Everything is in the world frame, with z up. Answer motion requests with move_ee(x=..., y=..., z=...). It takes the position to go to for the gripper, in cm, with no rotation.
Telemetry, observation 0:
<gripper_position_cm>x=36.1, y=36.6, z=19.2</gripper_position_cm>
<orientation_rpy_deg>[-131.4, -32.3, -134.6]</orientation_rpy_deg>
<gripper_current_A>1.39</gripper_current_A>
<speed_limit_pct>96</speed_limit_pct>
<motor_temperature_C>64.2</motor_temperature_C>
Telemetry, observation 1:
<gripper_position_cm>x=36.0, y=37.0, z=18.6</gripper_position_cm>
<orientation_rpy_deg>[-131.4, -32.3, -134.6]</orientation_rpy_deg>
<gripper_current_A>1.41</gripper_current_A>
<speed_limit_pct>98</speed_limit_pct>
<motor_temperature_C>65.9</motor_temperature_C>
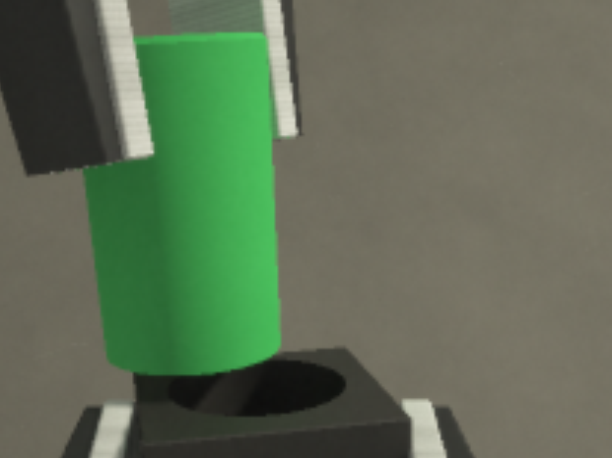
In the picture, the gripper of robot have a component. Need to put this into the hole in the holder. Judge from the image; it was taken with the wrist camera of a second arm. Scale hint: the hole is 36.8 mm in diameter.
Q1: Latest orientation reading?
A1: [-131.4, -32.3, -134.6]

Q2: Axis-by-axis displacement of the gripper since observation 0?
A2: x=-0.1, y=0.4, z=-0.6
